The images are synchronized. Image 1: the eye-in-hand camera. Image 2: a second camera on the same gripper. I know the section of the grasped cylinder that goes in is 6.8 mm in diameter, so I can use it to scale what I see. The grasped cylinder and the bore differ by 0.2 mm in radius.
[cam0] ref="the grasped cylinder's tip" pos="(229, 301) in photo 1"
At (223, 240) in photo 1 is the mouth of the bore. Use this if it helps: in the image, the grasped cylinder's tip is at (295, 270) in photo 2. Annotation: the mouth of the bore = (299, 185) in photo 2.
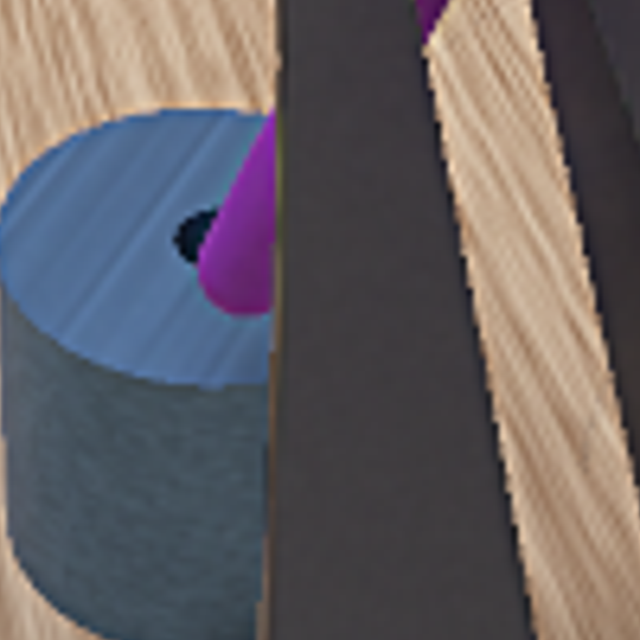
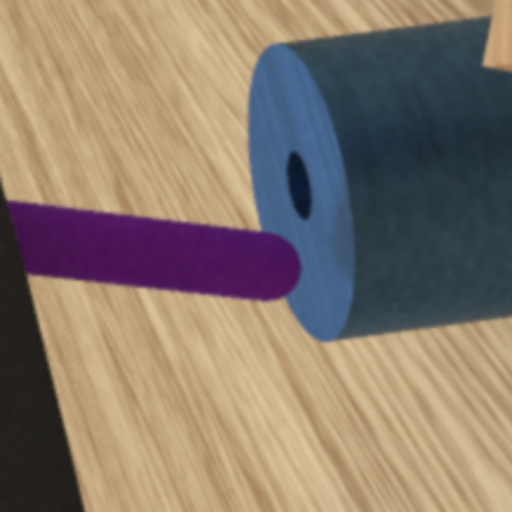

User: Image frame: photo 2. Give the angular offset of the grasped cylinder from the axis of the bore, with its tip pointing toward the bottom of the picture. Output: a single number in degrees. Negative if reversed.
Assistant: 12.9
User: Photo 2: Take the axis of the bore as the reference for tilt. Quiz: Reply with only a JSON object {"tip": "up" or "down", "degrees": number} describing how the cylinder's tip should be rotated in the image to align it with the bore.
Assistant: {"tip": "up", "degrees": 12.9}
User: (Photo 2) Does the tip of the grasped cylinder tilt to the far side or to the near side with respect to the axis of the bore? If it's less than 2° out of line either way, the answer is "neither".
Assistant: Far side
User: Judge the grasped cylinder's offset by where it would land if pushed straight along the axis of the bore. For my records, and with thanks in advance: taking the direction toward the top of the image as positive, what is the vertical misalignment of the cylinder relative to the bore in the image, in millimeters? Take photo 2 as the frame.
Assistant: -8.3 mm
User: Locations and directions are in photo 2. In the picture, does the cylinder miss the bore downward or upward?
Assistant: It misses downward in the picture.
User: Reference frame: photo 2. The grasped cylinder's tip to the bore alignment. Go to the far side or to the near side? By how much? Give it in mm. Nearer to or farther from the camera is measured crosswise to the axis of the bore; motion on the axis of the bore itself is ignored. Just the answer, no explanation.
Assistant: Far side, 7.6 mm
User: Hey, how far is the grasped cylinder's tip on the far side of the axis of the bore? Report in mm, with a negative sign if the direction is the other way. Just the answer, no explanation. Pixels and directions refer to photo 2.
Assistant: -7.6
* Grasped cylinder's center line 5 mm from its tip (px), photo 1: (256, 250)
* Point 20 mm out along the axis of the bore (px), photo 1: (233, 19)
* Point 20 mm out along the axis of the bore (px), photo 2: (110, 210)
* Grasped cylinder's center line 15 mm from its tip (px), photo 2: (158, 253)
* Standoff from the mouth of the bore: 4.3 mm
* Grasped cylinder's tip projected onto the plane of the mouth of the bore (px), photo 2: (338, 264)
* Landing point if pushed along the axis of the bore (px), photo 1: (227, 346)
